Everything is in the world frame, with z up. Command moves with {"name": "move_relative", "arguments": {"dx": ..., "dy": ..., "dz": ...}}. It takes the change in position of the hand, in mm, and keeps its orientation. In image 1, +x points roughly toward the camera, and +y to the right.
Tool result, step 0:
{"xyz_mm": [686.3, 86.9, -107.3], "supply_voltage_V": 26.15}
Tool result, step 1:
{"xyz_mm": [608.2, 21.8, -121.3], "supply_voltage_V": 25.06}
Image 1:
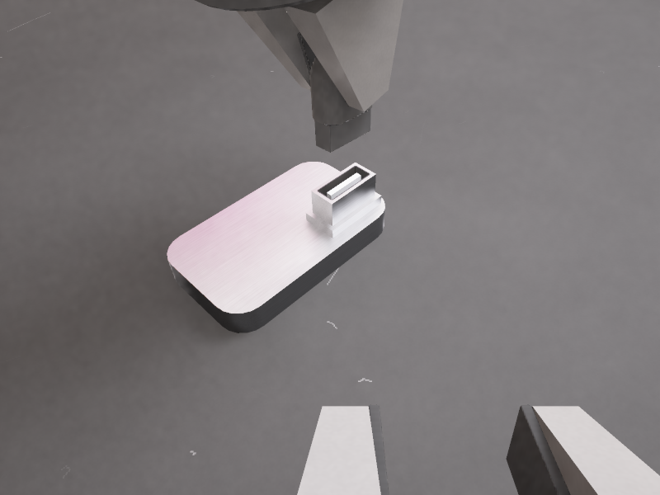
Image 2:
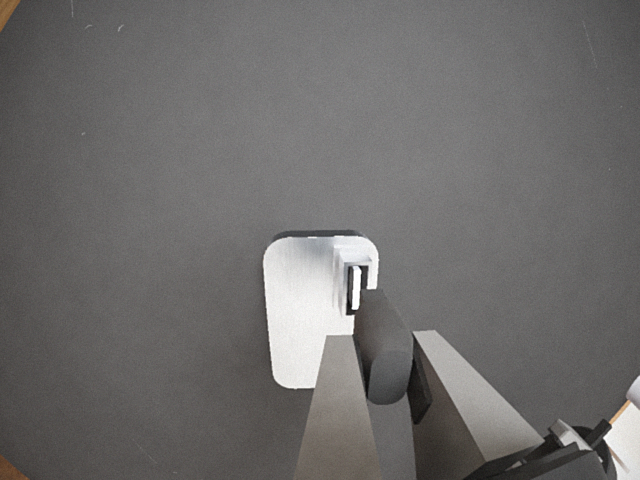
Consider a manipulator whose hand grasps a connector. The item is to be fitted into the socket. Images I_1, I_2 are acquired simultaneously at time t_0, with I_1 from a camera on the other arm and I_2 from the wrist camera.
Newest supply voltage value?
25.06 V
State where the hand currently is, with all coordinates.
[608.2, 21.8, -121.3]
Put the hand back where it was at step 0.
{"name": "move_relative", "arguments": {"dx": 78.1, "dy": 65.1, "dz": 14.0}}
